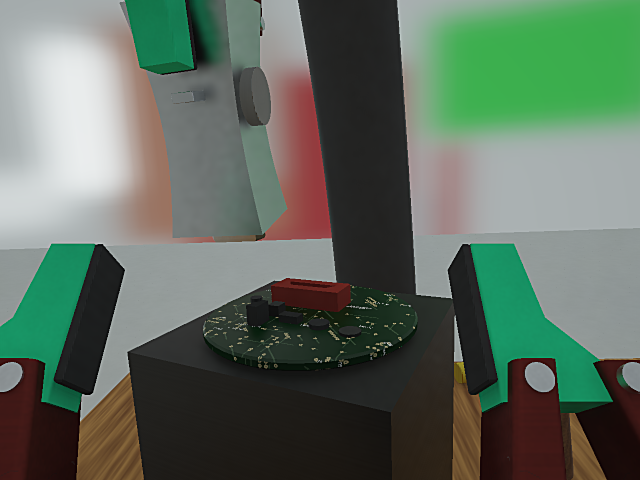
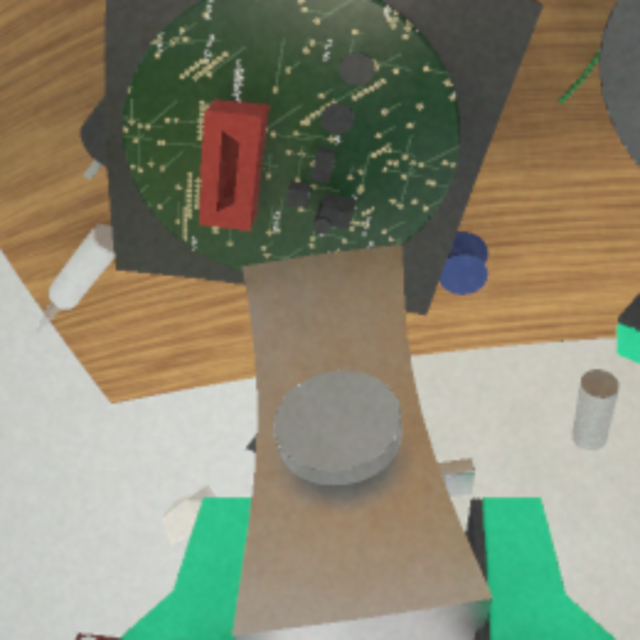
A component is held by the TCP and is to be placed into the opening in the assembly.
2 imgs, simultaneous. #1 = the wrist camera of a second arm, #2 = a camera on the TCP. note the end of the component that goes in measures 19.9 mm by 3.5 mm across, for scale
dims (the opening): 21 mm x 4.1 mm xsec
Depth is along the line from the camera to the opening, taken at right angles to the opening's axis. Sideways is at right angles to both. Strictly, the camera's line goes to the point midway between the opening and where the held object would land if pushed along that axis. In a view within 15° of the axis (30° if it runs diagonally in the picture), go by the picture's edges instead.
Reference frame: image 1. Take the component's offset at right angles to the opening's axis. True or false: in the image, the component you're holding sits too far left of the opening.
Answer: True

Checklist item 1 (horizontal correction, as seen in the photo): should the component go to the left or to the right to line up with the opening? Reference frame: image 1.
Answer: Right

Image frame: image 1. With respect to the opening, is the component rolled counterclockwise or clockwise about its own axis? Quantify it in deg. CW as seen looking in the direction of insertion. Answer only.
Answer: Counterclockwise, 15 deg

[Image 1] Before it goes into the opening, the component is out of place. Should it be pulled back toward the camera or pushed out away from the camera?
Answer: Pushed out

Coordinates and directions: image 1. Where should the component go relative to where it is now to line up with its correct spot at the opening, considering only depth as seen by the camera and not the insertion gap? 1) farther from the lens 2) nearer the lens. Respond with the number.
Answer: 1

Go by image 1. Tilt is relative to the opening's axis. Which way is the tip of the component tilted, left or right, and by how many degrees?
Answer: Right, 4 degrees

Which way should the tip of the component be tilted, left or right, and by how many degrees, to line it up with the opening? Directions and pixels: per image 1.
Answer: Left, 4 degrees

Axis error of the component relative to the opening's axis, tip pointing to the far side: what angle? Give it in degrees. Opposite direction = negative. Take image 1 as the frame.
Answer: 8

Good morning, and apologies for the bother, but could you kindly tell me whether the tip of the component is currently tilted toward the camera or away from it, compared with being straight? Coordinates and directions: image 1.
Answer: Away

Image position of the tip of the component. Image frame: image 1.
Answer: [237, 240]

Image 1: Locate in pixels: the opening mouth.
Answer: [310, 284]

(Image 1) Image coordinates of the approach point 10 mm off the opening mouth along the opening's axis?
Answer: [309, 260]

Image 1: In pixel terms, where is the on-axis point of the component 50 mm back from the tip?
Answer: [210, 88]

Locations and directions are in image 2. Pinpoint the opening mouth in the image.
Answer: [227, 173]

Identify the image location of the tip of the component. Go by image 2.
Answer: [328, 296]

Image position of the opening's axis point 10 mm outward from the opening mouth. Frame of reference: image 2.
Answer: [215, 193]

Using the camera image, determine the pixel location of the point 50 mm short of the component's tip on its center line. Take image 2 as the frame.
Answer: [351, 505]

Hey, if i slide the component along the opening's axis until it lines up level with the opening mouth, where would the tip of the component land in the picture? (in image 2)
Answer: [339, 239]

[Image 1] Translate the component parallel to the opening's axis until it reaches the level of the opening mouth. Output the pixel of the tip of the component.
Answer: [242, 302]
